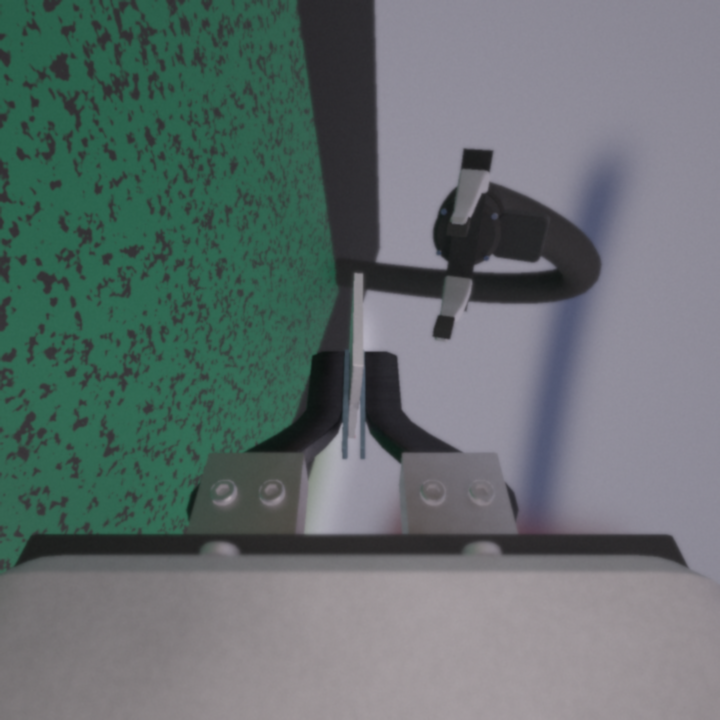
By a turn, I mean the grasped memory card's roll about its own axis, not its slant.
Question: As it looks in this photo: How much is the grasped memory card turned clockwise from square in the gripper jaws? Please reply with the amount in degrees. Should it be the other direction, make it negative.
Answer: 4
